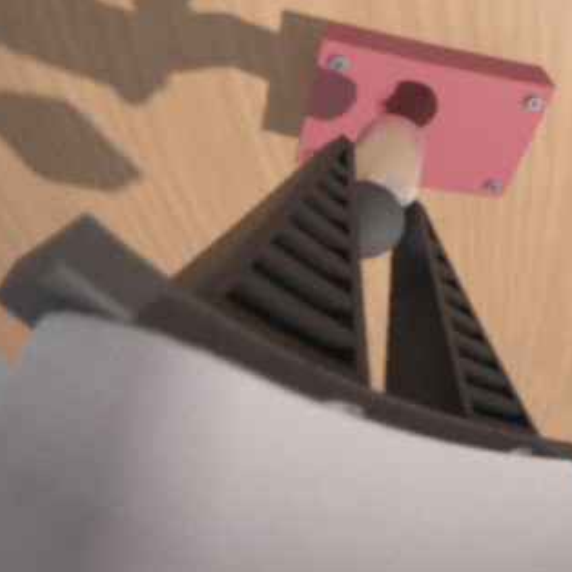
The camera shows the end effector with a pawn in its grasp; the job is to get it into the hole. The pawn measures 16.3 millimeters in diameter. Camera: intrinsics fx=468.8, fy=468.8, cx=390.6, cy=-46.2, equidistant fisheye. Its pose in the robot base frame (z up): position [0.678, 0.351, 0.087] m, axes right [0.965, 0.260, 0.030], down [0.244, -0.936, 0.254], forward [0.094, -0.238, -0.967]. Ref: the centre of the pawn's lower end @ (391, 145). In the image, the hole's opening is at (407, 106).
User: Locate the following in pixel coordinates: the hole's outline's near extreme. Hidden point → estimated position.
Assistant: (405, 80)

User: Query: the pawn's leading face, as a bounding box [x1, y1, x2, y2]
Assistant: [361, 116, 423, 172]

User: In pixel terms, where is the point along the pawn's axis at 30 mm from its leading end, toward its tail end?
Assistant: (367, 207)

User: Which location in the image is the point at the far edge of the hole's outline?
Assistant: (408, 131)

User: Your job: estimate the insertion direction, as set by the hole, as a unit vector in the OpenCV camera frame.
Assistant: [-0.03, -0.25, 0.97]

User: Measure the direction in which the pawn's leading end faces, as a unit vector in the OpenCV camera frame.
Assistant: [0.15, -0.01, 0.99]

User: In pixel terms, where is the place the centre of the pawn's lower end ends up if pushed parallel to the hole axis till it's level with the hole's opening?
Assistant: (390, 109)

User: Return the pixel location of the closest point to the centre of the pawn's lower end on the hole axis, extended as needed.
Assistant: (410, 141)

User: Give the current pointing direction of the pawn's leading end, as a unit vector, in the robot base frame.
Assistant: [0.24, -0.19, -0.95]

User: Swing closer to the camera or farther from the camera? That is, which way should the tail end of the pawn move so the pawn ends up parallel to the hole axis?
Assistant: farther

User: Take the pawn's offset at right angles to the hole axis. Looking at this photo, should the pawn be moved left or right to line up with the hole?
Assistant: It should be moved right.

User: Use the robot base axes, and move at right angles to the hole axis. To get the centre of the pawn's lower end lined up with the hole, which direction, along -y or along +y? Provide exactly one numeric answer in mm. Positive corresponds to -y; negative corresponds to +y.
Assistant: -2

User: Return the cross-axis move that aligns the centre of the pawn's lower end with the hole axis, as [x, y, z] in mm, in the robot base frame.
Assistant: [4.2, 2.0, 0.0]

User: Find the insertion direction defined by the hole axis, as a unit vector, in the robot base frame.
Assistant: [0.00, 0.00, -1.00]

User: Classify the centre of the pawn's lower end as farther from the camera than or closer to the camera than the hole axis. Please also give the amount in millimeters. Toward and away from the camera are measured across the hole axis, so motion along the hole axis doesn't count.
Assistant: farther, 1 mm

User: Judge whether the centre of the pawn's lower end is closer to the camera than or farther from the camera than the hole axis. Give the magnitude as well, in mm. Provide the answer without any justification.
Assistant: farther, 1 mm

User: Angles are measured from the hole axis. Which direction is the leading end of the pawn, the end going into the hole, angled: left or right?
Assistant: right

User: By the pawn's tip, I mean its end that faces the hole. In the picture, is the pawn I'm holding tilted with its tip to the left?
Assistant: No

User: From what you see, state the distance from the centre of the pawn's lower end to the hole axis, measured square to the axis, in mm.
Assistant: 5 mm
